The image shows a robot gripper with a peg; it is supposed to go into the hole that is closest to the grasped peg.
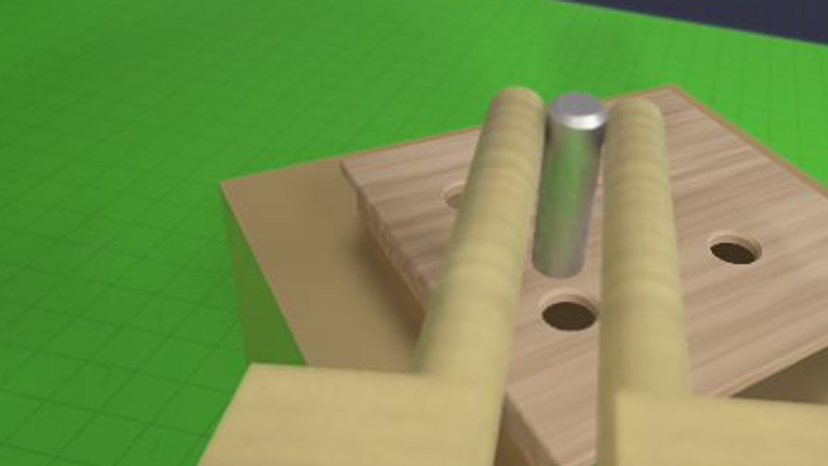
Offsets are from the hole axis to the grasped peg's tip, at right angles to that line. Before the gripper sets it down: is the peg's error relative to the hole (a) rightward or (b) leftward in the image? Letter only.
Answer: b
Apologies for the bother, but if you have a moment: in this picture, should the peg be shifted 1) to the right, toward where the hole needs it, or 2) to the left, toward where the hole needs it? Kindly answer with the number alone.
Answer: 1
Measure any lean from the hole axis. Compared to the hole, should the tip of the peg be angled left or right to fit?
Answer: Right.
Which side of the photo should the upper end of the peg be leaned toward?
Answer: The left.
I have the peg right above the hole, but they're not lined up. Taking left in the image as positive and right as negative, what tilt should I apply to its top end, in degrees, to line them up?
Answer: 2°
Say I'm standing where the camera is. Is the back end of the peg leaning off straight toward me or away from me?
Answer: Toward
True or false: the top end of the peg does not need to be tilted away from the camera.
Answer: False
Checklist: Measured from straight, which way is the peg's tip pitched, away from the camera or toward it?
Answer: The tip is pitched 6° away from the camera.
